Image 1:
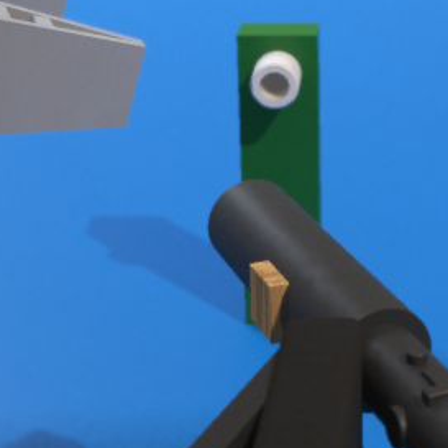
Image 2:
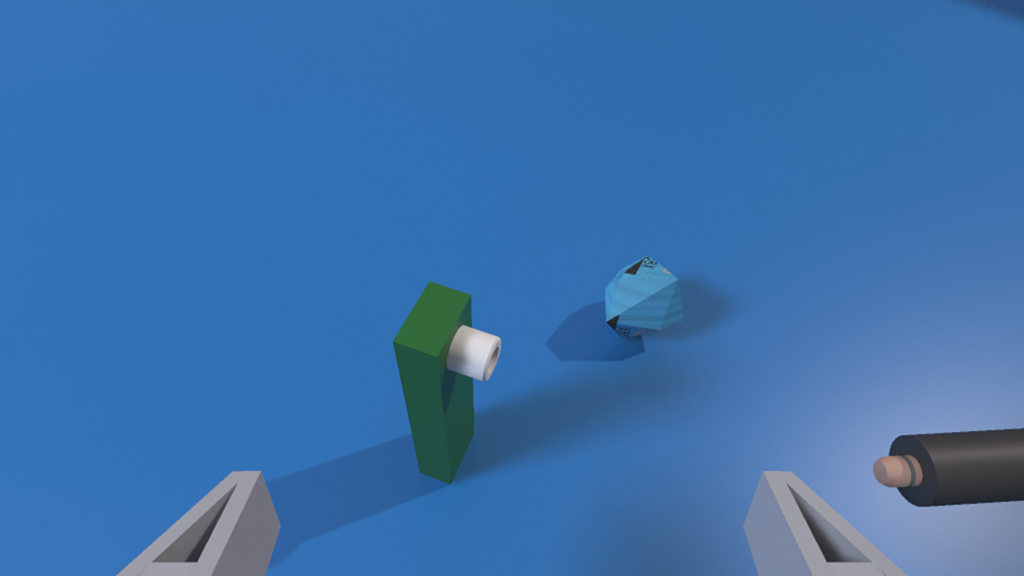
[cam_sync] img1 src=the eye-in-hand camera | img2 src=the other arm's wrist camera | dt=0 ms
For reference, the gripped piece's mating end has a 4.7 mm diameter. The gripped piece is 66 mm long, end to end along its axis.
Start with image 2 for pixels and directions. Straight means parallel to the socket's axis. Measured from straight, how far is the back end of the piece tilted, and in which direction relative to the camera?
11°, away from the camera
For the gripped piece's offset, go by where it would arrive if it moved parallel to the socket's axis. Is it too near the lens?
Yes
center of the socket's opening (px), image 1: [274, 86]
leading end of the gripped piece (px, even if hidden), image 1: [237, 207]
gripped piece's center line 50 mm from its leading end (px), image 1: [405, 386]
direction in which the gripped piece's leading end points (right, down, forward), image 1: [-0.47, -0.21, 0.86]
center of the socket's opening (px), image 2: [493, 360]
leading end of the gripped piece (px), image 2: [880, 472]
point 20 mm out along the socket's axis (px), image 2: [598, 396]
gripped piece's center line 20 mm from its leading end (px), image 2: [1003, 464]
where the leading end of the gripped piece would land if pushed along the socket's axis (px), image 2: [495, 341]
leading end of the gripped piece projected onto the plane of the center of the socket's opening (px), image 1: [277, 57]
